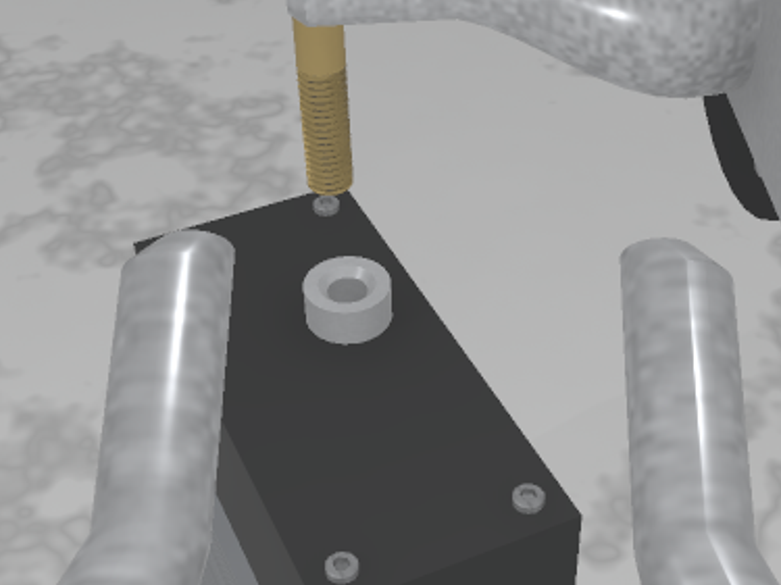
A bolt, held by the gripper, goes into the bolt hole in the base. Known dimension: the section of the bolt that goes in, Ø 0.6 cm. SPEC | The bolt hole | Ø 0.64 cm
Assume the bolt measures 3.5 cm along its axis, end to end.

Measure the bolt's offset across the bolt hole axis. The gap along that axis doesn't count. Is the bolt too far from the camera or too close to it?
Too close to the camera, by 26 mm.
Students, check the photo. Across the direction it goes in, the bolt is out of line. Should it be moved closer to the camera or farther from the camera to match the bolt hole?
Farther
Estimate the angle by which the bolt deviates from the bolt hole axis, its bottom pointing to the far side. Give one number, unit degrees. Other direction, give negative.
0
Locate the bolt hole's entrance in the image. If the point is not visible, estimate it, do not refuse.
(346, 283)
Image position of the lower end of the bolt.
(330, 182)
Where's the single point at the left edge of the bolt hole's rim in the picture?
(326, 285)
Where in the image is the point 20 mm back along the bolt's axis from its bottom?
(319, 40)
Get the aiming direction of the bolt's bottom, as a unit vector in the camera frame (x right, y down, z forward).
[0.02, 0.73, 0.68]
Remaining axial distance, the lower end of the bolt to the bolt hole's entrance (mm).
38 mm
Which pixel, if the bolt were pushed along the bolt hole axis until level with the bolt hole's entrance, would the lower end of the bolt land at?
(346, 398)
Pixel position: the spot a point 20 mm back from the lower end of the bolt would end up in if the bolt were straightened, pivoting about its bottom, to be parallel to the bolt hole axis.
(319, 40)
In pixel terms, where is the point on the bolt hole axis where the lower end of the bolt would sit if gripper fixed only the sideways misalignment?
(331, 73)
